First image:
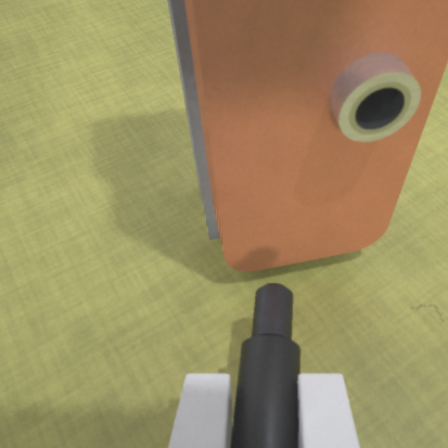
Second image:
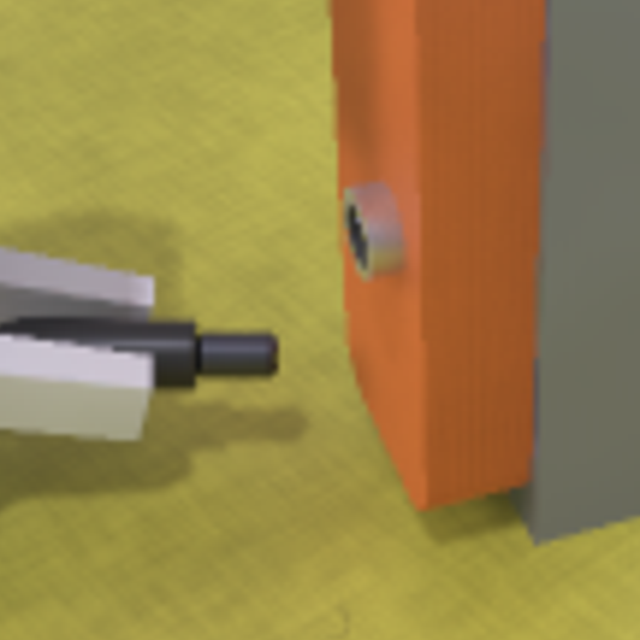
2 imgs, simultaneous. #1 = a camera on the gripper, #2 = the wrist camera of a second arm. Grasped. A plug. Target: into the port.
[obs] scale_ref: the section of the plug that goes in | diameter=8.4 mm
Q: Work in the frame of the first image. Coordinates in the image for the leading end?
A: (274, 290)
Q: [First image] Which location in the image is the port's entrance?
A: (379, 109)
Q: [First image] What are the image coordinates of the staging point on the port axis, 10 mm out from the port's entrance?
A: (403, 148)
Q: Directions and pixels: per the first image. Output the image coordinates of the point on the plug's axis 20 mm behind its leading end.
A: (268, 377)
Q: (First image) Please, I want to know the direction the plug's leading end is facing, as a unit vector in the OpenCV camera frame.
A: [0.07, -0.77, 0.63]
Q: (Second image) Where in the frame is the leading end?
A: (277, 355)
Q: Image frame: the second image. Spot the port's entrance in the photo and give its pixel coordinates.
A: (356, 234)
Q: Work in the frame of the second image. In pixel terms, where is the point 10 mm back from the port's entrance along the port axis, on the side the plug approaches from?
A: (293, 248)
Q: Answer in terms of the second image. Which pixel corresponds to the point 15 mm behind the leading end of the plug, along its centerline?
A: (189, 354)
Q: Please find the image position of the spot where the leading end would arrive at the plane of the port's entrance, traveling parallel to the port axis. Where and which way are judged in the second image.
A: (329, 343)
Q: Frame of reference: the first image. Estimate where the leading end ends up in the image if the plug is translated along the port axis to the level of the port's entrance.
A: (265, 255)
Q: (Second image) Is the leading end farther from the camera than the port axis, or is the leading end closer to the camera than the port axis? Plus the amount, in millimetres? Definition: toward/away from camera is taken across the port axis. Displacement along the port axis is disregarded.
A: 40.8 mm farther
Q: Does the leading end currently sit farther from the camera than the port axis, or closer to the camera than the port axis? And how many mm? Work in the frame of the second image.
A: 40.8 mm farther
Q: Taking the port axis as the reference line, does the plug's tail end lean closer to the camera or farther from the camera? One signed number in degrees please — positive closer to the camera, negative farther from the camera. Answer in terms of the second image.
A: -11.2
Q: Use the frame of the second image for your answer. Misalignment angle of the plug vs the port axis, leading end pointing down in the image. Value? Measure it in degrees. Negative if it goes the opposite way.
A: 13.3
